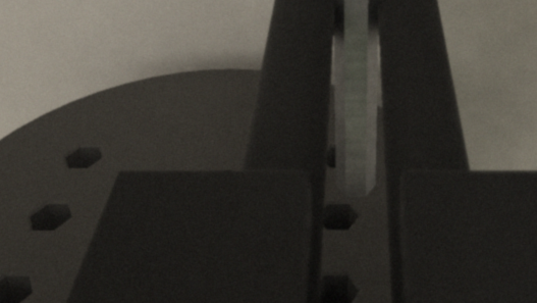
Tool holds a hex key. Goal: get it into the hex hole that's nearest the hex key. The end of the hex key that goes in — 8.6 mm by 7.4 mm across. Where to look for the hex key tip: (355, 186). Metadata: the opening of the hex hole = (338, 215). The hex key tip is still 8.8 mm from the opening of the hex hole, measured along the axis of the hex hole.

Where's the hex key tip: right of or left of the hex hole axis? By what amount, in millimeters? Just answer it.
right, 4 mm

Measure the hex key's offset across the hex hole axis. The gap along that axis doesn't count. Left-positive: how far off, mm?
-4 mm

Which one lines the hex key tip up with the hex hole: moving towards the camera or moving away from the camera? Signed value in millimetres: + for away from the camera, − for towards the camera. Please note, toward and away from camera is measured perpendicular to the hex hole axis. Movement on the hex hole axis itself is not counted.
0

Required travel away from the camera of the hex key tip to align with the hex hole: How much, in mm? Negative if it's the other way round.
0

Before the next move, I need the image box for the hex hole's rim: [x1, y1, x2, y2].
[318, 202, 357, 228]

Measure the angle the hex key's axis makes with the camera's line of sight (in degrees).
48 deg

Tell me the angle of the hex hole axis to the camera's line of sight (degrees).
46 deg

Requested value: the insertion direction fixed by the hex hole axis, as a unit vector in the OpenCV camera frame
[-0.01, 0.88, 0.48]

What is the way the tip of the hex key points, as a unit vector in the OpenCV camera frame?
[-0.01, 0.88, 0.48]

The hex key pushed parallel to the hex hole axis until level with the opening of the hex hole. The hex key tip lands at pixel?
(355, 216)

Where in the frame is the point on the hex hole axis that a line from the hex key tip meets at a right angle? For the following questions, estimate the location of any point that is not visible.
(337, 185)
